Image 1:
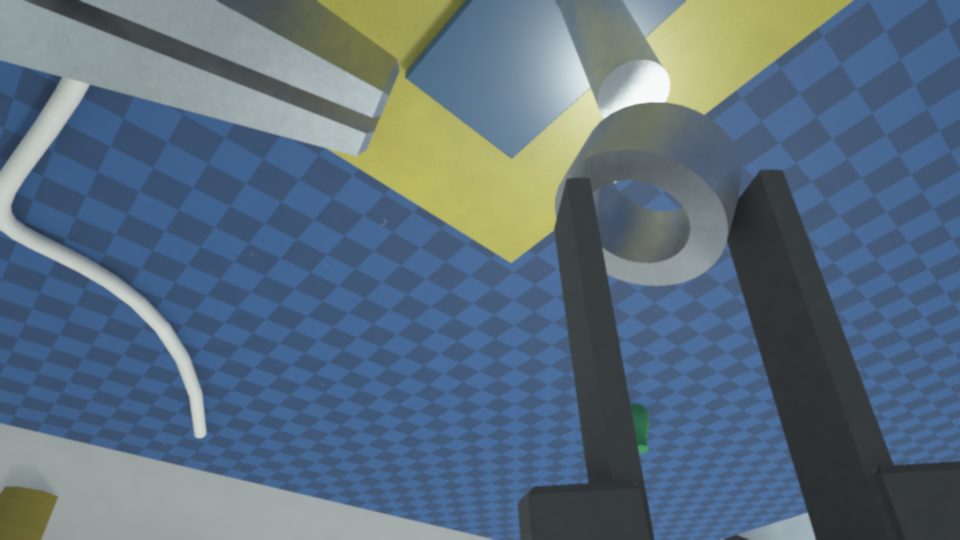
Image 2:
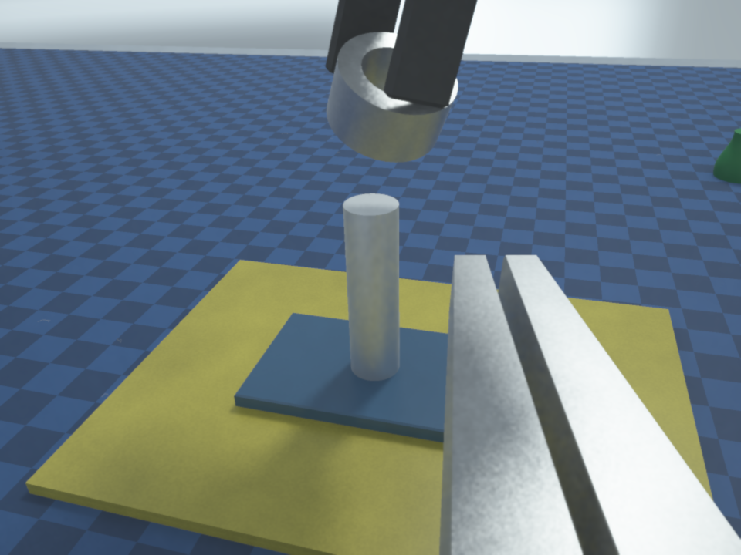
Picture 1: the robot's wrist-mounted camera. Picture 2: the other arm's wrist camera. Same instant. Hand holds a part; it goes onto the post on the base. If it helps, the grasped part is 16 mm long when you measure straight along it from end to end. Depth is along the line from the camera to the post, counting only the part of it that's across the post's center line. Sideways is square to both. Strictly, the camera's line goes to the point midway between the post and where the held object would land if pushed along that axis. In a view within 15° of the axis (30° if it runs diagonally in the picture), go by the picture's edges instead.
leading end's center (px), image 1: [657, 172]
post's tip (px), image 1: [633, 94]
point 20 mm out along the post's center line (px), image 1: [659, 147]
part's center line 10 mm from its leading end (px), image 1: [643, 204]
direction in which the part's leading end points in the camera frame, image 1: [0.44, -0.67, 0.59]
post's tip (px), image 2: [370, 204]
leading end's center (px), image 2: [382, 120]
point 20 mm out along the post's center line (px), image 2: [369, 133]
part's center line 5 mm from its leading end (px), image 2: [387, 106]
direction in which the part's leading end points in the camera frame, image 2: [-0.23, 0.55, 0.80]
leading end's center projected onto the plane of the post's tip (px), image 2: [384, 201]
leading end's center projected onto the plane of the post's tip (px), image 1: [628, 111]
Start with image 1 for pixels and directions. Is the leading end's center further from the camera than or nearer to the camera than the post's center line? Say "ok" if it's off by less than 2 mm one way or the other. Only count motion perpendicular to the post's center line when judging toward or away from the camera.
further
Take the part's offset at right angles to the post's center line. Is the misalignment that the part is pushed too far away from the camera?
Yes
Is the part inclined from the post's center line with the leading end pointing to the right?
yes
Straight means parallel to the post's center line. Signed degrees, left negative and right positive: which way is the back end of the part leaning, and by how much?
-25.4°
